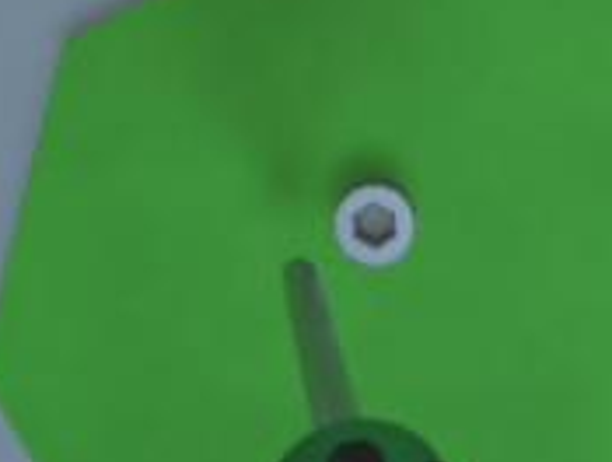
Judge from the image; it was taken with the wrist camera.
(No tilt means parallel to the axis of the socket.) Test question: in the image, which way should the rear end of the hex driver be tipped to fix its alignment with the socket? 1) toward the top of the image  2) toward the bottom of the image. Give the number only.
1

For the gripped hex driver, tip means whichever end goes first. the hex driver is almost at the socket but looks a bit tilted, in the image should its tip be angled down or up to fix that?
its tip should be angled down.

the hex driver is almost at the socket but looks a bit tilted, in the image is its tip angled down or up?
its tip is angled up.

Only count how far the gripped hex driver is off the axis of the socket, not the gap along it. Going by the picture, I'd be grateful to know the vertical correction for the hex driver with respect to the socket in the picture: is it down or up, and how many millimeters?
Up, 5 mm

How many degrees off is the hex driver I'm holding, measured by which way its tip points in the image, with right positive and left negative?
-9°

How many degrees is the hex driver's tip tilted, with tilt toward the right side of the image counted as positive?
-9°

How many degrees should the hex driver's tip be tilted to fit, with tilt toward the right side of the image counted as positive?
9°

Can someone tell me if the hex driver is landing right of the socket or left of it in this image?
It's landing left of it.
